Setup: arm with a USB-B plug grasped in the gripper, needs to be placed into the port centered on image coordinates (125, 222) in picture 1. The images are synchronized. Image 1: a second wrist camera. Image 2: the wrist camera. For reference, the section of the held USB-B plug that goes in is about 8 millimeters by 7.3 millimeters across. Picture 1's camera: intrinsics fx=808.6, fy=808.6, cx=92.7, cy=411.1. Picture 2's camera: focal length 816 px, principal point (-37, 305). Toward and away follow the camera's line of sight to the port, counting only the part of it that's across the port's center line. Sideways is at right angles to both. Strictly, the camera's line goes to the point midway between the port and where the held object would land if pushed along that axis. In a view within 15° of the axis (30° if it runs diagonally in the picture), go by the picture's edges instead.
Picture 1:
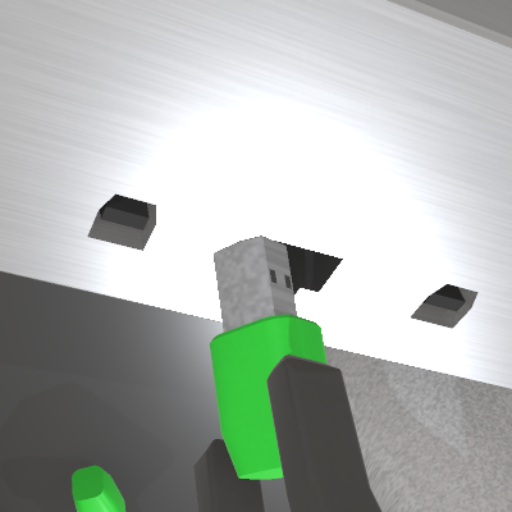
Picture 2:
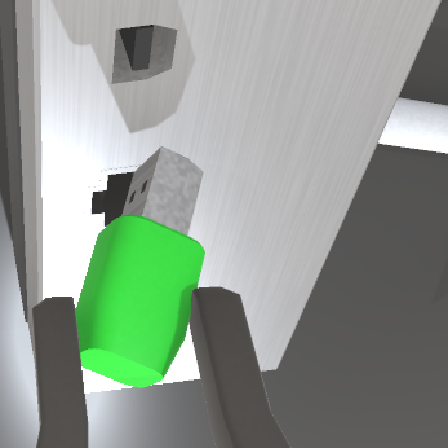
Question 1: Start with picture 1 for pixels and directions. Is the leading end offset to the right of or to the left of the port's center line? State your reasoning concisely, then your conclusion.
Leading end at (251, 249), port at (125, 222)
Gap along the axis ≈ 4.9 mm
Pushed straight in, it lands at (245, 227)
Its miss has a component of 116.4 px to the right
Scale that way ≈ 7.27 px/mm
Offset = 116.4 / 7.27 = 16.0 mm
Final answer: right
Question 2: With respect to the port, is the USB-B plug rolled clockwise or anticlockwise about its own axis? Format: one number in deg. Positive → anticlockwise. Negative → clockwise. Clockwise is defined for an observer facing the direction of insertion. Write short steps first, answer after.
Across its leading end, its midline runs from (230, 258) to (274, 239)
Matched to the port, that would run from (237, 260) to (266, 237)
So it's rolled about 23° clockwise
Final answer: -23
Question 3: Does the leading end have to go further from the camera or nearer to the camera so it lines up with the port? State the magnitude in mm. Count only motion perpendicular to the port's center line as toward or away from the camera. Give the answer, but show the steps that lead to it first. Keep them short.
Picture 1: leading end at (251, 249), port at (125, 222)
Picture 2: leading end at (170, 168), port at (144, 53)
Let g be the gap along the axis, d the offset away from picture 1's camera, and s the offset to the right in picture 1
s ≈ 16.0 mm
In picture 1 it looks 6.0 mm out along the axis: 0.6 g + 0.79 d - 0.09 s = 6.0
In picture 2 it looks -1.7 mm across the axis (right is positive): -0.97 d + 0.24 s = -1.7
Solving: g = 4.9 mm, d = 5.7 mm
Final answer: 5.7 mm nearer
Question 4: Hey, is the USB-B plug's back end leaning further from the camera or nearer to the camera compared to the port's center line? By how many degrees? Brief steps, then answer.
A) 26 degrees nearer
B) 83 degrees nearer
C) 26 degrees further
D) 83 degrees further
If it were straight, the USB-B plug would be seen about 41° from end-on
It's seen about 67° from end-on
Its back end leans 67 - 41 = 26° further from the camera, so its leading end points nearer to the camera
Final answer: C
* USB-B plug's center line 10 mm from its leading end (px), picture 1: (262, 318)
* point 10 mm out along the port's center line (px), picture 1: (131, 269)
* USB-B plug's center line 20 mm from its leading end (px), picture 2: (137, 293)
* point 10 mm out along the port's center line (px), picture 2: (162, 106)
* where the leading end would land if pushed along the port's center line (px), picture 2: (162, 144)
